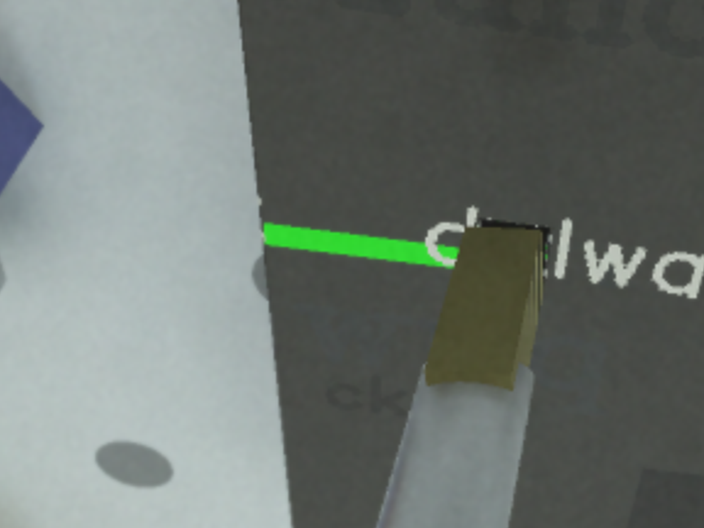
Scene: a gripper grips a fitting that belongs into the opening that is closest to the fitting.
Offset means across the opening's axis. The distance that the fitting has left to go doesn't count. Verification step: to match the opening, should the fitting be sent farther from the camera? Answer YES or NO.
YES

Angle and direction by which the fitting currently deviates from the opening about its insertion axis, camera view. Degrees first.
8° counterclockwise

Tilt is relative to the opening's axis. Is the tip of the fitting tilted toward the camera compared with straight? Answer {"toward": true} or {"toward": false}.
{"toward": false}

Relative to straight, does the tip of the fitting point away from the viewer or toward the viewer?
away

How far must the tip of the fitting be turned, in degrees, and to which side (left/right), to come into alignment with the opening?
3 degrees, left

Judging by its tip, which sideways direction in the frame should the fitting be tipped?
Left

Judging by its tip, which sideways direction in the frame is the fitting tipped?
Right
